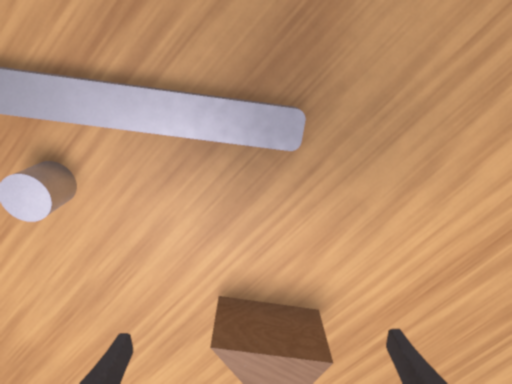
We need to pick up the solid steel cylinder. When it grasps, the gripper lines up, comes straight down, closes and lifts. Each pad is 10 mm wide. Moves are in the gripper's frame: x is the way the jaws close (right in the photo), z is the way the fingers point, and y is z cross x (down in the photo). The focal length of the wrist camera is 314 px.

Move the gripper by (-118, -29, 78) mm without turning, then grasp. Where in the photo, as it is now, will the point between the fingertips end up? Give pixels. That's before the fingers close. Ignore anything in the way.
(45, 193)

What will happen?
It's held firmly, and lifts cleanly.
